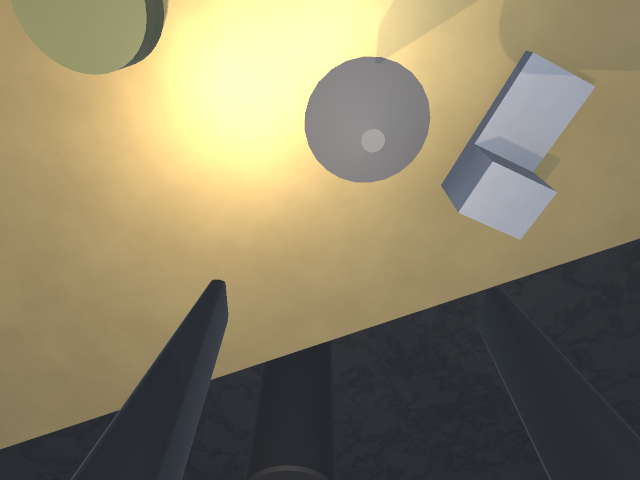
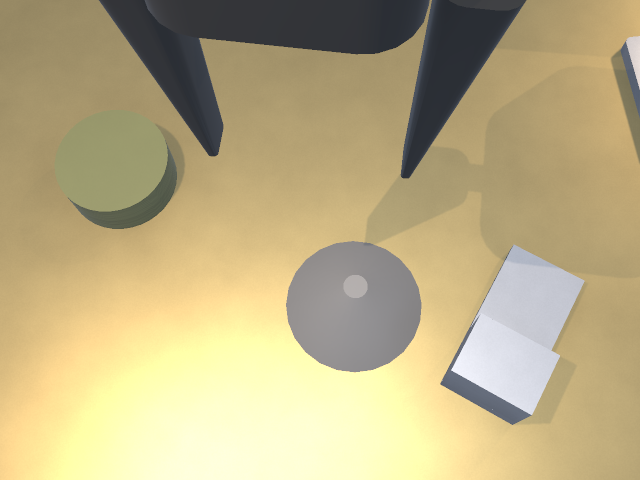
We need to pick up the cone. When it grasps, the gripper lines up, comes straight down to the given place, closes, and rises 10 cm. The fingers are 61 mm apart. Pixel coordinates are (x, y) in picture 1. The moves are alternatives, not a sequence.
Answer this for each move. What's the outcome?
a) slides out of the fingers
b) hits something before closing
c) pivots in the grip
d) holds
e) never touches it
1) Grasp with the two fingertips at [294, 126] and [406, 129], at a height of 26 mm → a
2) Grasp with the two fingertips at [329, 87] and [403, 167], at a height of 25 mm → a
